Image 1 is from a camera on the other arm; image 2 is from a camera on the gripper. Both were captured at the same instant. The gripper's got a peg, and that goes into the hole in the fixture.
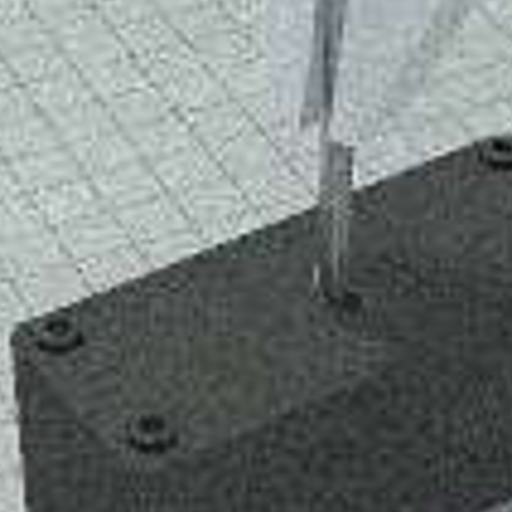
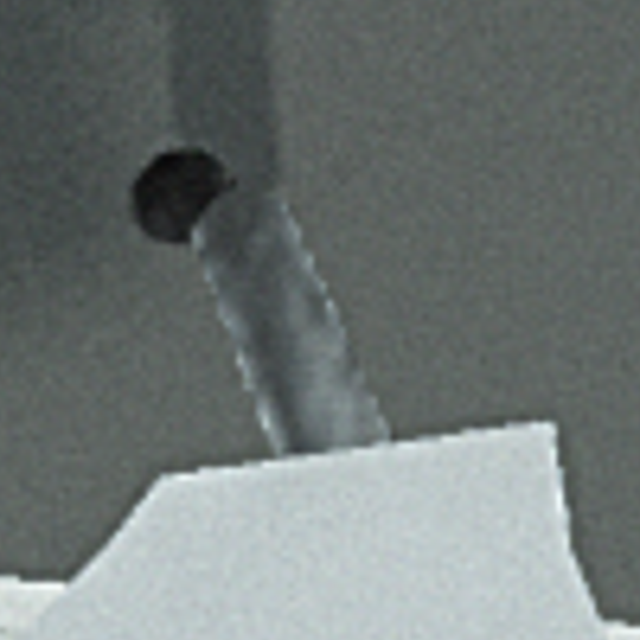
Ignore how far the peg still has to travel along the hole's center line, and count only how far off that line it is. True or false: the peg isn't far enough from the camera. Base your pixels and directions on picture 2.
False
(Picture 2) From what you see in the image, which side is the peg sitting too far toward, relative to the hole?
The right
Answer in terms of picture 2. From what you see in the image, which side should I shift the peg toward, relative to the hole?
The left
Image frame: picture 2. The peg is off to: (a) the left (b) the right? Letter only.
b
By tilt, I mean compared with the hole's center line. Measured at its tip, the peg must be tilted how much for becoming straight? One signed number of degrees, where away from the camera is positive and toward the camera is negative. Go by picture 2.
-3°
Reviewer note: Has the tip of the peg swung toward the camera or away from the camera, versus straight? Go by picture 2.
The tip has swung 3° away from the camera.
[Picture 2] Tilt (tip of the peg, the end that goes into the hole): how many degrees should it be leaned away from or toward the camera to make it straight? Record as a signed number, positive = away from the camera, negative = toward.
-3°
